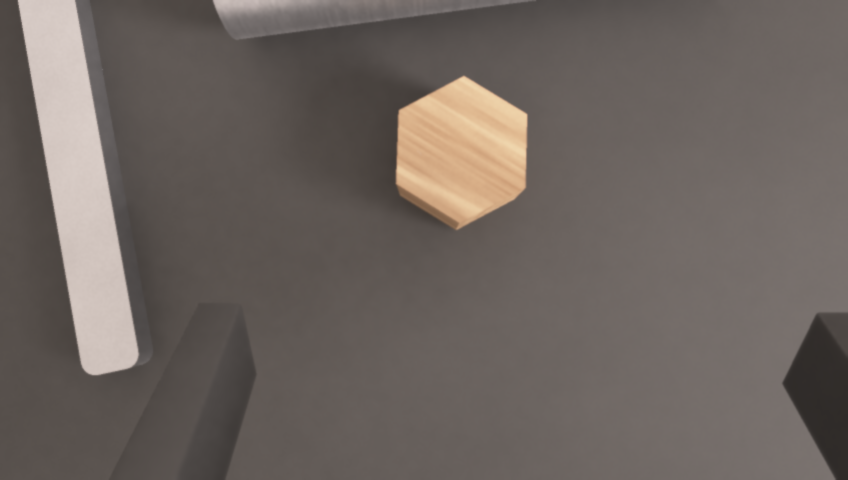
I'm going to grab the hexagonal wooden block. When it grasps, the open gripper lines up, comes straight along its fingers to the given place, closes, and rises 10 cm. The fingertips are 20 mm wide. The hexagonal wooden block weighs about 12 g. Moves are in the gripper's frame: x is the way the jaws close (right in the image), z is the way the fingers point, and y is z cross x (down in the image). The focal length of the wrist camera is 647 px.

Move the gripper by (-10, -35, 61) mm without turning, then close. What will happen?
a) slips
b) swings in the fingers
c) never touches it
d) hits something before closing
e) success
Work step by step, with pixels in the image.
Open fingertips: (245, 51) and (689, 56)
Their height above the table: 31 mm
Way in: clear.
Between the pads: nothing. They close 4 mm short of it.
Answer: c
